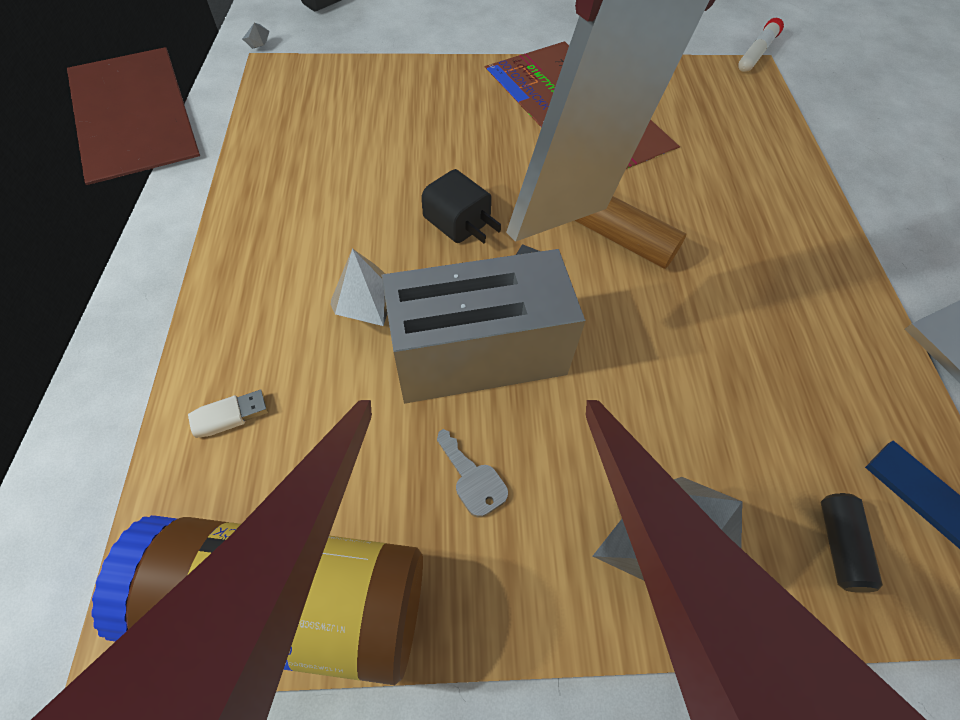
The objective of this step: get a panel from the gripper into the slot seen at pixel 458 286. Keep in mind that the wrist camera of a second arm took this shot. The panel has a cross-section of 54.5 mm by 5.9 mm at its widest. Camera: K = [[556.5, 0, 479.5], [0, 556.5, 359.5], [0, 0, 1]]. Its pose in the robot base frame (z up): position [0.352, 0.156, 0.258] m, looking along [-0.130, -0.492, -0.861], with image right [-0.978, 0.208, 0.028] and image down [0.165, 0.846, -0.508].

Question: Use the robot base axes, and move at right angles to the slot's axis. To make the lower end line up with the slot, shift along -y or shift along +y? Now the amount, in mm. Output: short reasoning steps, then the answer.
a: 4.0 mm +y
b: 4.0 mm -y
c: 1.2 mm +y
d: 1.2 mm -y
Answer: Move right ≈ -41.1 mm, along [-0.95, 0.31, 0.00]
Move to the far side ≈ -12.1 mm, along [-0.31, -0.95, 0.00]
y: -41.1 × 0.31 + -12.1 × -0.95 = -1.2 mm
So: d
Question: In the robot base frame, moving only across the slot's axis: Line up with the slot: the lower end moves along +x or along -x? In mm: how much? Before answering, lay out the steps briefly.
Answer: Move right ≈ -41.1 mm, along [-0.95, 0.31, 0.00]
Move to the far side ≈ -12.1 mm, along [-0.31, -0.95, 0.00]
x: -41.1 × -0.95 + -12.1 × -0.31 = 42.8 mm
So: +x, 42.8 mm
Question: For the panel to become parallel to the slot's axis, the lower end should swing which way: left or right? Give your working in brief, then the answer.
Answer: Lower end at (558, 220)
50 mm back along its center line: (606, 107)
If it were straight, that would be at (580, 114)
The difference has a component of 26.6 px right
At about 2.9 px/mm, that's 26.6 / 2.9 = 9.2 mm
Its top leans asin(9.2 / 50) = 11° that way, so its lower end points left
So: right
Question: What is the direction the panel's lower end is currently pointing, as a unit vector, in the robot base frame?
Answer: [0.22, 0.08, -0.97]
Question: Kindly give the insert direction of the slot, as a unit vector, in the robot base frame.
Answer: [0.00, 0.00, -1.00]
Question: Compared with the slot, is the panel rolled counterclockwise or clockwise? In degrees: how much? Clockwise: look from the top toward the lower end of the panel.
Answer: counterclockwise, 25°
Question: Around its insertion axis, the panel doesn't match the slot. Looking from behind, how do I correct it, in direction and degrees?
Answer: Clockwise by 25°
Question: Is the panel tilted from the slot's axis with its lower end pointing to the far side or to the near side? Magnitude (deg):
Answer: near side, 8°
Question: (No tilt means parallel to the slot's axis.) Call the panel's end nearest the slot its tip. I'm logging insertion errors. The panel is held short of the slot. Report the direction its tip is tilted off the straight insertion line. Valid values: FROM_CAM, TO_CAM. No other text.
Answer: TO_CAM
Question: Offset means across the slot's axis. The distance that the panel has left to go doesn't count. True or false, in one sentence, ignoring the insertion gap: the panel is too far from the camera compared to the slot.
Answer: True, it is too far from the camera.
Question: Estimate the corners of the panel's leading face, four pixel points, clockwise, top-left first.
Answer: (506, 232), (597, 201), (606, 209), (515, 242)
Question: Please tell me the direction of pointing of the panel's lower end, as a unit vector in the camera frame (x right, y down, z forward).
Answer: [-0.22, 0.60, 0.77]
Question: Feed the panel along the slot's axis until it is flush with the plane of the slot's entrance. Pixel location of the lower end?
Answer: (547, 275)
